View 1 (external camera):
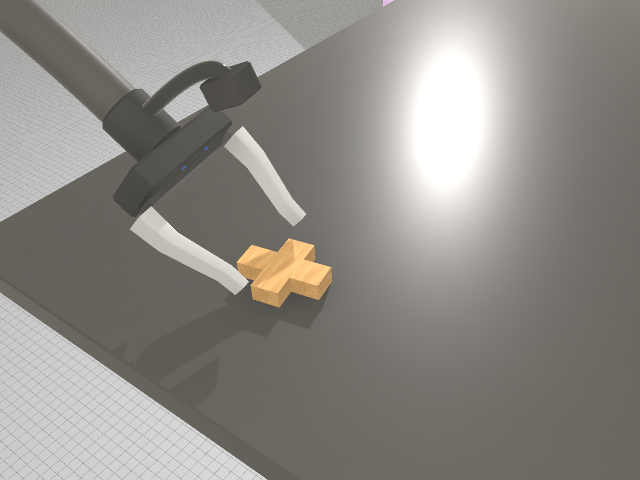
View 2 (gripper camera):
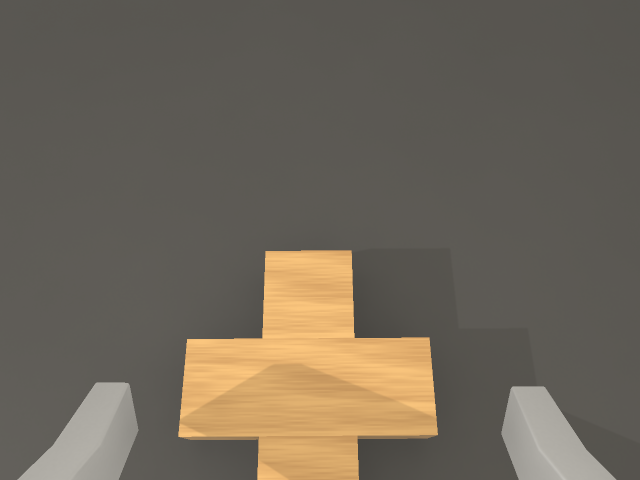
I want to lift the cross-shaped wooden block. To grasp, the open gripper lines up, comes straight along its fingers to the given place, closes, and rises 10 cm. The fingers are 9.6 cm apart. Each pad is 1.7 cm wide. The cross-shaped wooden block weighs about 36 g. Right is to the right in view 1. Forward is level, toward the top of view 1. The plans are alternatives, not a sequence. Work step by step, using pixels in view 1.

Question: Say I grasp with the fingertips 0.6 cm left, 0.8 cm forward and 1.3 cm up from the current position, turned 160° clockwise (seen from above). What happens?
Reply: Open fingertips: (255, 270) and (274, 204)
Their height above the table: 4.5 cm
Way in: clear.
Between the pads: nothing. They close 2.8 cm to the side of it.
Answer: The fingers miss it, and close on air.

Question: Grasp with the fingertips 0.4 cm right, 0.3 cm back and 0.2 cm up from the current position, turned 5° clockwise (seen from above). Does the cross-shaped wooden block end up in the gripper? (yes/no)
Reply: Open fingertips: (244, 283) and (305, 224)
Their height above the table: 3.4 cm
Way in: clear.
Between the pads: nothing. They close 1.3 cm to the side of it.
Answer: no

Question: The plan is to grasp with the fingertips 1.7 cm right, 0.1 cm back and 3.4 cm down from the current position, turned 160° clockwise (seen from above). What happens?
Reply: Open fingertips: (285, 317) and (301, 248)
Their height above the table: -0.2 cm
Way in: a finger hits the table at (318, 241).
Answer: A finger hits the table on the way in.

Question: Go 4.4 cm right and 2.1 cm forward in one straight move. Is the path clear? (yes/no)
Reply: Path of the gripper's tip: (272, 252) to (320, 236)
Height above the table: 3.1 cm to 3.1 cm
Nothing is in the way.
Answer: yes
